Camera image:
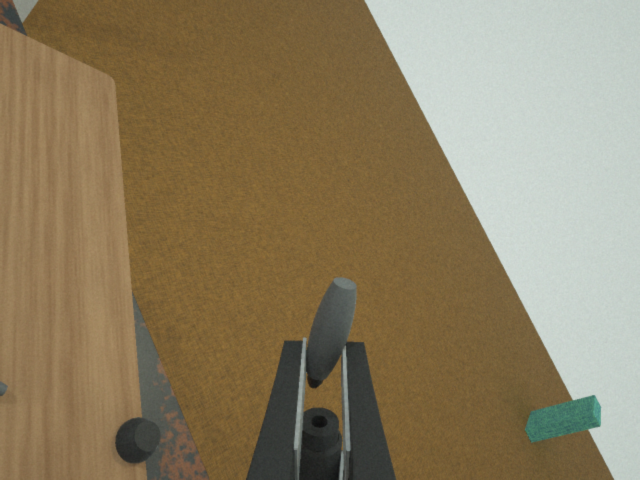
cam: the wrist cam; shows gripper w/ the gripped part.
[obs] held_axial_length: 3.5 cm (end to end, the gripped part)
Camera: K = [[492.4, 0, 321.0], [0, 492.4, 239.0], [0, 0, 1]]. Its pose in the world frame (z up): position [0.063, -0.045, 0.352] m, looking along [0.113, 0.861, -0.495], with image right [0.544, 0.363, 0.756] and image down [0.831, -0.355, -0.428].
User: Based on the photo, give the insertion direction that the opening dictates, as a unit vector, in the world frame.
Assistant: [0.78, -0.01, -0.63]
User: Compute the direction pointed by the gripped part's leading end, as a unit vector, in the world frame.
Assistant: [0.65, -0.10, -0.75]
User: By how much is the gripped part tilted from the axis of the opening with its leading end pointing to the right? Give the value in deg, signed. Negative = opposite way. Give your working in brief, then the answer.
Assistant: Leading end at [313, 385]
30 mm back along its center line: [339, 300]
If it were straight, that would be at [318, 298]
The difference has a component of 21.2 px to the right
At about 3.61 px/mm, that's 21.2 / 3.61 = 5.9 mm
Its tail end leans asin(5.9 / 30) = 11° that way, so its leading end points to the left
Answer: -11
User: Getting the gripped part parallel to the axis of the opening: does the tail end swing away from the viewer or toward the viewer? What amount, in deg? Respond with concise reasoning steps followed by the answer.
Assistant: Leading end at [313, 385]
30 mm back along its center line: [339, 300]
If it were straight, that would be at [318, 298]
The difference has a component of 1.6 px away from the viewer
At about 1.81 px/mm, that's 1.6 / 1.81 = 0.9 mm
Its tail end leans asin(0.9 / 30) = 2° that way, so its leading end points toward the viewer
Answer: 2° toward
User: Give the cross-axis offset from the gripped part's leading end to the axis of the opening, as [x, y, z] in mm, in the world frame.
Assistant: [1.6, 1.0, 1.9]
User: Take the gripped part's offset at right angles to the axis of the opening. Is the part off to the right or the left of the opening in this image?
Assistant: The left
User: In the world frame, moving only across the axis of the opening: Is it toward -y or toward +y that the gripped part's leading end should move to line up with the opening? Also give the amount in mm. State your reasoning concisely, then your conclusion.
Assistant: Move to the right ≈ 2.7 mm, along [0.60, 0.33, 0.73]
Move away from the viewer ≈ 0.1 mm, along [-0.20, 0.94, -0.26]
y: 2.7 × 0.33 + 0.1 × 0.94 = 1.0 mm
Answer: 1.0 mm +y
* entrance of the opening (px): [319, 421]
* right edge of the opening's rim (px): [327, 422]
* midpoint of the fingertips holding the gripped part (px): [323, 354]
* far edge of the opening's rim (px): [319, 415]
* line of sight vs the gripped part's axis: 53°
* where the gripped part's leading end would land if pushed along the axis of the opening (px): [310, 421]
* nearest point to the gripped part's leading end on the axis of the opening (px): [321, 385]
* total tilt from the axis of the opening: 11°
